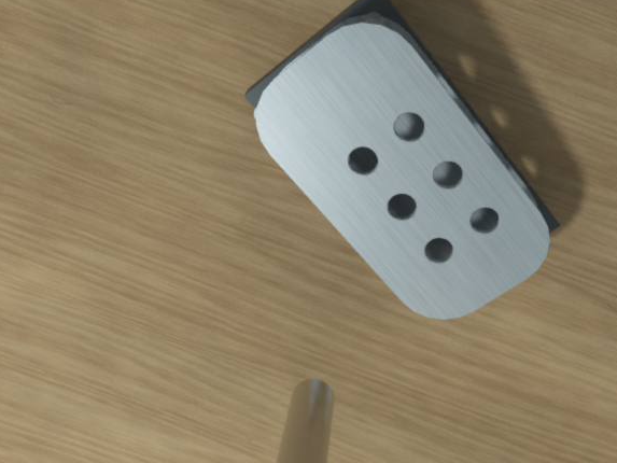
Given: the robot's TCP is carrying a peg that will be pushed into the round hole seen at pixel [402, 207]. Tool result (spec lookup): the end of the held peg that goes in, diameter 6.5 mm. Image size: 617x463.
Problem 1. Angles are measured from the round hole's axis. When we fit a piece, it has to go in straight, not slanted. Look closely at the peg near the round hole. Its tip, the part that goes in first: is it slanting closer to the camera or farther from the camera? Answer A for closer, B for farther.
B
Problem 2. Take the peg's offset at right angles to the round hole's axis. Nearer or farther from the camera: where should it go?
farther
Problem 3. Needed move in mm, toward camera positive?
-4.4 mm
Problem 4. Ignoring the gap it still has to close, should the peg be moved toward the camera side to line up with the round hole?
No
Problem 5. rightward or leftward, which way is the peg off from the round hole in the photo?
leftward
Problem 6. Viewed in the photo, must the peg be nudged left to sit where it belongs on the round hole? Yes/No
No
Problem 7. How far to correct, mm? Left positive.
-13.5 mm
